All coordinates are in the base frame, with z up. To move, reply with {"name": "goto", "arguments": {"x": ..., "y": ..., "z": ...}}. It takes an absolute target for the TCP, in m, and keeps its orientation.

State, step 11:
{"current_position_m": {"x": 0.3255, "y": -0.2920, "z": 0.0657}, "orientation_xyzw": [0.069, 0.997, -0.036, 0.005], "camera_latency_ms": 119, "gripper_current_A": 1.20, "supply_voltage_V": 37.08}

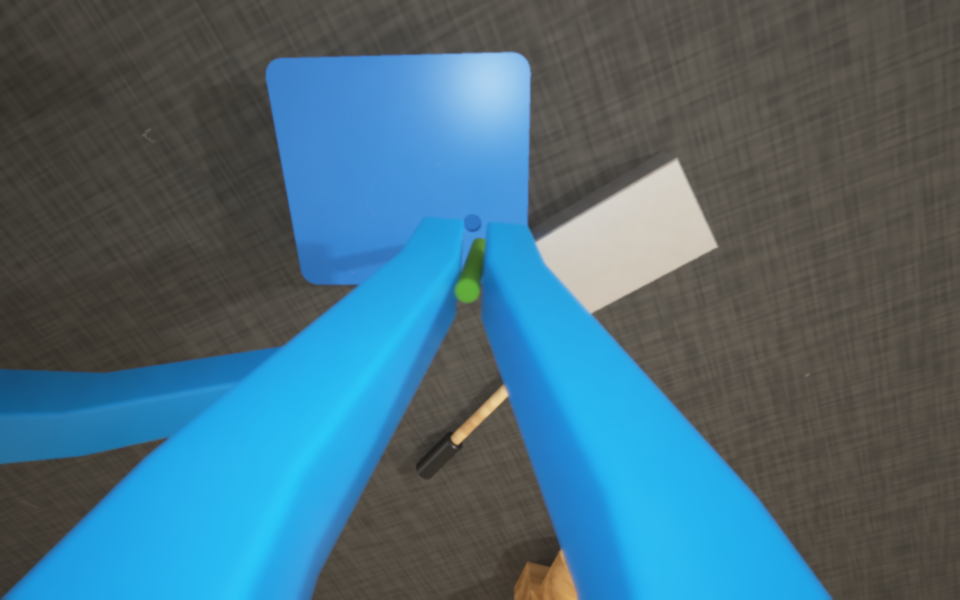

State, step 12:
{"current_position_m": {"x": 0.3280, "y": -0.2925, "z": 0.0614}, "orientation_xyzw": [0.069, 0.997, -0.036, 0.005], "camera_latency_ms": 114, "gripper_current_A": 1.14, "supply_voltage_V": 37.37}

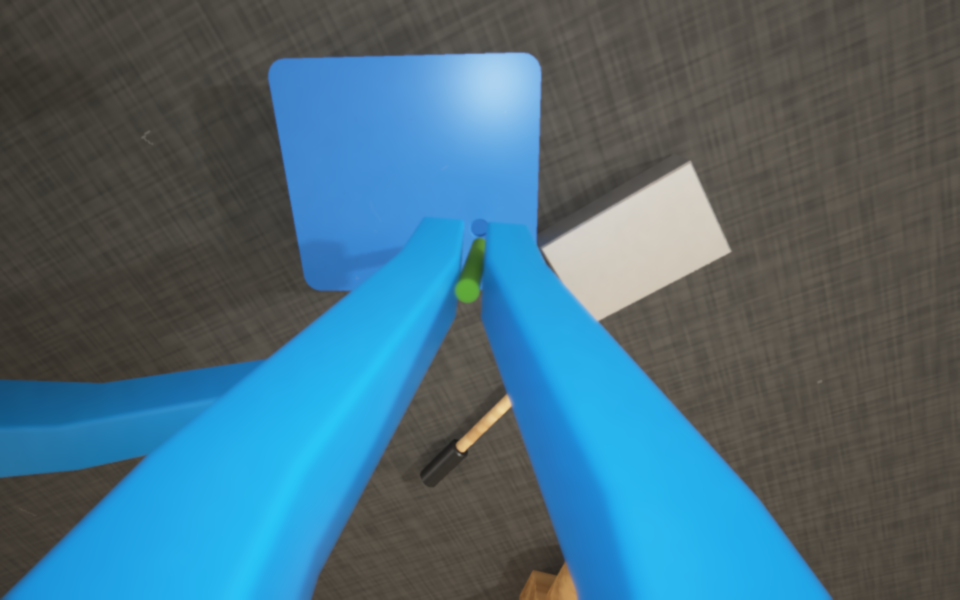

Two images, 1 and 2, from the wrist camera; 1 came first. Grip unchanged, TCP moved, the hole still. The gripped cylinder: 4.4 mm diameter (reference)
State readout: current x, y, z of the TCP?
{"x": 0.3280, "y": -0.2925, "z": 0.0614}

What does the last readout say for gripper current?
1.14 A

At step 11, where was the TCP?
{"x": 0.3255, "y": -0.2920, "z": 0.0657}
